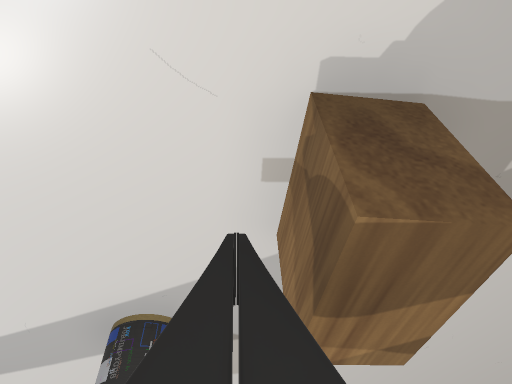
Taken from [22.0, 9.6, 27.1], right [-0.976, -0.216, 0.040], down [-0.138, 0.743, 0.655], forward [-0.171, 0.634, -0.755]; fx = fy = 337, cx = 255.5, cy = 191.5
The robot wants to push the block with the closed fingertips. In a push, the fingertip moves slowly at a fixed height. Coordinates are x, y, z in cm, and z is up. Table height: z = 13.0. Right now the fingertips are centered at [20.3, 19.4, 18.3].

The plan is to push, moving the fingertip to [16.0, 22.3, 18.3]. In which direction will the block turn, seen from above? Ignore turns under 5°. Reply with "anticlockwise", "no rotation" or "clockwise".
anticlockwise

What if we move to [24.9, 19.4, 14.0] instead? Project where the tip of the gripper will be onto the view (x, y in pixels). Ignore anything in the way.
[139, 156]

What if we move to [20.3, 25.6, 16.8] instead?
[215, 292]

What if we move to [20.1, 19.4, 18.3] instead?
[240, 238]
